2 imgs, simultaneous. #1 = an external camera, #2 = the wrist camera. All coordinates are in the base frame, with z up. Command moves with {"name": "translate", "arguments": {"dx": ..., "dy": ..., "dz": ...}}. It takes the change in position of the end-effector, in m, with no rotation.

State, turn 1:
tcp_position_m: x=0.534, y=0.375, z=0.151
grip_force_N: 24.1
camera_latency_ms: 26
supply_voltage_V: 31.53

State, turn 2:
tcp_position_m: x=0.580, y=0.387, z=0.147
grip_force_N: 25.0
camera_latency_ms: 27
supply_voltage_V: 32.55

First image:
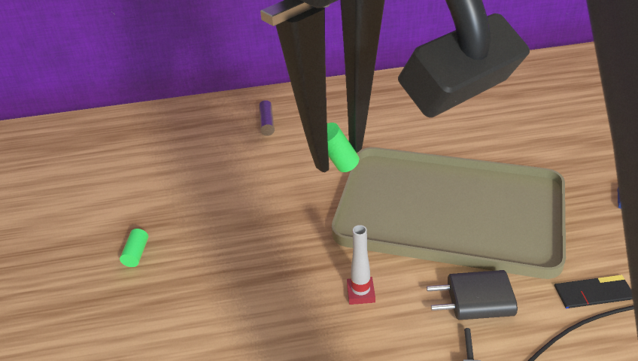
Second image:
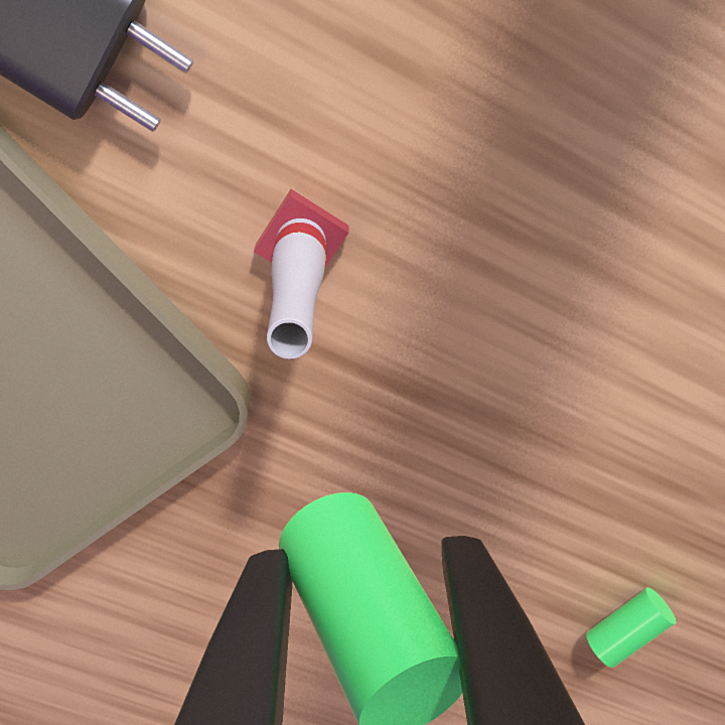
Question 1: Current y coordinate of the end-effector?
0.387

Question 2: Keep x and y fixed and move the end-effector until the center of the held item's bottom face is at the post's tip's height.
{"name": "translate", "arguments": {"dx": 0.000, "dy": 0.000, "dz": -0.071}}

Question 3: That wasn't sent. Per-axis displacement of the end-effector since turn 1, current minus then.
x=0.046, y=0.012, z=-0.004

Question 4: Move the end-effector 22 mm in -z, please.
{"name": "translate", "arguments": {"dx": 0.000, "dy": 0.000, "dz": -0.022}}
